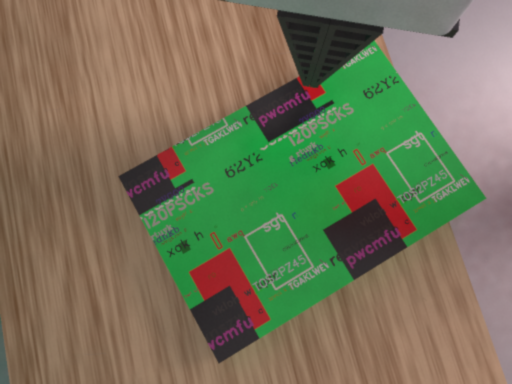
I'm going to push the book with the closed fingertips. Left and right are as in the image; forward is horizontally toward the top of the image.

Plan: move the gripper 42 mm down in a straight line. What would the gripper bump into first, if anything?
The book
